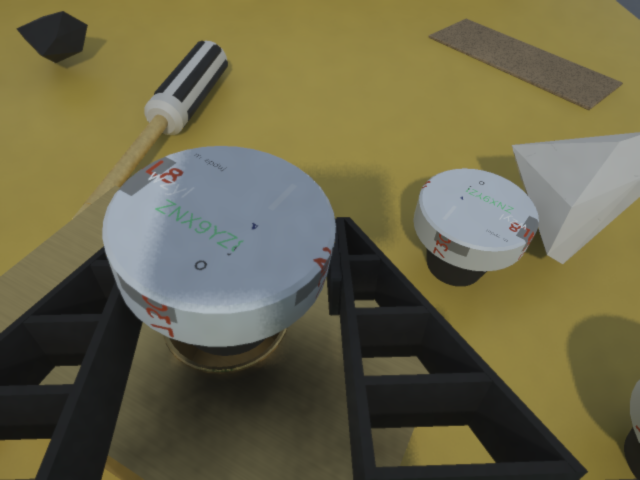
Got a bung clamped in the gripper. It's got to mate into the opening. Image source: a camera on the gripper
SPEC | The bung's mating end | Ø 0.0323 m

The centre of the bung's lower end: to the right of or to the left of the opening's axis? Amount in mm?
0.6 mm right
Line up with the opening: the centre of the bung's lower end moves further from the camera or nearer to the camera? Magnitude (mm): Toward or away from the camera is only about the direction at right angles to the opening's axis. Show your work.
Bottom at [228, 312], opening at [226, 312]
Gap along the axis ≈ 7.4 mm
Pushed straight in, it lands at [231, 327]
Its miss has a component of 16.1 px nearer to the camera
Scale that way ≈ 3.09 px/mm
Offset = 16.1 / 3.09 = 5.2 mm
Answer: 5.2 mm further
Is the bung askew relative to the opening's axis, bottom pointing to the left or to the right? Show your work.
Bottom at [228, 312]
30 mm back along its center line: [224, 235]
If it were straight, that would be at [212, 234]
The difference has a component of 11.5 px to the right
At about 4.89 px/mm, that's 11.5 / 4.89 = 2.4 mm
Its top leans asin(2.4 / 30) = 5° that way, so its bottom points to the left
Answer: left
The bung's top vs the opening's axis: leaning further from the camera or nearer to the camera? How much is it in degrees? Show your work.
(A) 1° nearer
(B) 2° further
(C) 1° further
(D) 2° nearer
If it were straight, the bung would be seen about 34° from end-on
It's seen about 32° from end-on
Its top leans 34 - 32 = 2° nearer to the camera, so its bottom points further from the camera
Answer: D
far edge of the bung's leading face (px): [221, 275]
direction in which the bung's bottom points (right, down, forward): [-0.12, 0.65, 0.75]
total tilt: 5°
